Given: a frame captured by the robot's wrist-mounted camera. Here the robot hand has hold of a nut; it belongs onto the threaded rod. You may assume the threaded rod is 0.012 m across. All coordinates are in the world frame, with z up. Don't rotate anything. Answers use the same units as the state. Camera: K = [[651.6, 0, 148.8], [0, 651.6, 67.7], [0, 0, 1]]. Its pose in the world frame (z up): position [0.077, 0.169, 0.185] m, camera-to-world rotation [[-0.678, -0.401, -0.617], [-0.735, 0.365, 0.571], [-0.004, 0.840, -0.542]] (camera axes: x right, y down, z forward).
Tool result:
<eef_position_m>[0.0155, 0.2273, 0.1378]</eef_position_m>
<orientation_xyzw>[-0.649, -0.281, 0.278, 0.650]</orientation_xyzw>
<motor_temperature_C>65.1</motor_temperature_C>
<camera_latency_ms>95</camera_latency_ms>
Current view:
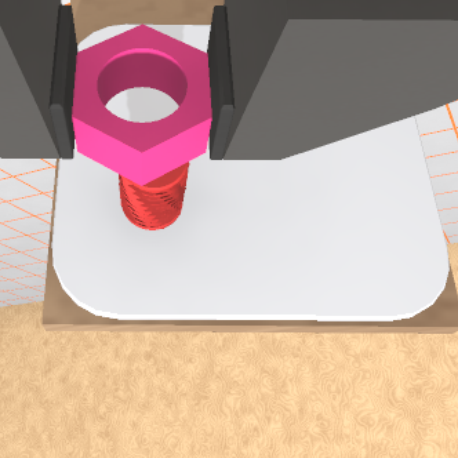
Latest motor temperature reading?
65.1 C
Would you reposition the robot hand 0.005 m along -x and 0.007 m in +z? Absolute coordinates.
[0.0105, 0.2273, 0.1448]
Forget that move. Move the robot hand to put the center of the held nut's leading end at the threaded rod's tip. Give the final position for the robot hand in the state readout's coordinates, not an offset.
[0.0084, 0.2313, 0.1400]
